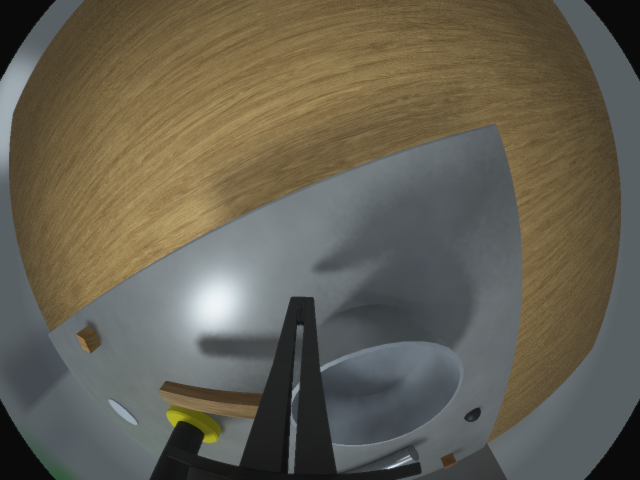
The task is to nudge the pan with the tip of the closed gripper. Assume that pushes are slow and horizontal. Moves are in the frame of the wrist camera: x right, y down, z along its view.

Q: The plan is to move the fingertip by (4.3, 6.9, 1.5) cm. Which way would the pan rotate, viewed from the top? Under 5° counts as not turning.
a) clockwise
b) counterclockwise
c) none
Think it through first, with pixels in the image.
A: The push goes from (302, 298) to (355, 367).
In the image, it goes mostly down.
The center of mass is at (362, 377).
The push's line passes through the center of mass.
Pushing down, through the center of mass, slides it with almost no turn.
Answer: c
